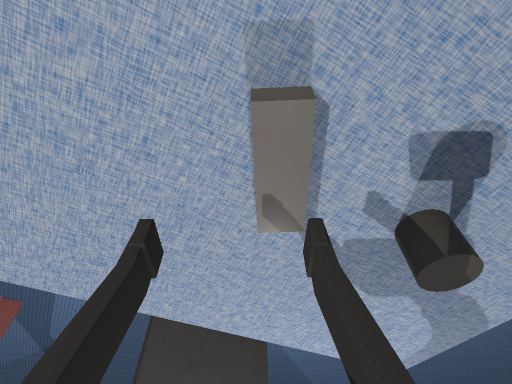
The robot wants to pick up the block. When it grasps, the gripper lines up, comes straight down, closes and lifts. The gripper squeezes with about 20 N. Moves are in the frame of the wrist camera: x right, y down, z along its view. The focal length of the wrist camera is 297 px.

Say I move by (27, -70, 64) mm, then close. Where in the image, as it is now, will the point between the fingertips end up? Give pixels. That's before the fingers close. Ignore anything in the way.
(279, 119)

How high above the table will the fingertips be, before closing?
15 mm

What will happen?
It's held firmly, and lifts cleanly.
